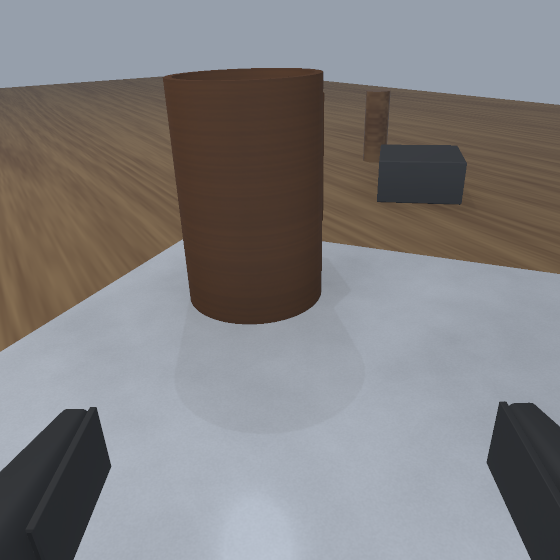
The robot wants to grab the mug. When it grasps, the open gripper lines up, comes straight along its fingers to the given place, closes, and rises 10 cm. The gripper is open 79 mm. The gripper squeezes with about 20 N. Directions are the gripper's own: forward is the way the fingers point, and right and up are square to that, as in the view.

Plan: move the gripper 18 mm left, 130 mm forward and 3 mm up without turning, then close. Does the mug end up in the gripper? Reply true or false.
false

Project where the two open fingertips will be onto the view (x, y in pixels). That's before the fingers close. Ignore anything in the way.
(160, 216) and (341, 212)

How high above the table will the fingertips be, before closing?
49 mm

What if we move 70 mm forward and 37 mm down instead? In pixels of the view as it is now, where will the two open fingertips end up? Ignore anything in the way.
(186, 374) and (404, 371)

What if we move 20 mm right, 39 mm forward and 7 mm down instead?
(226, 353) and (509, 349)
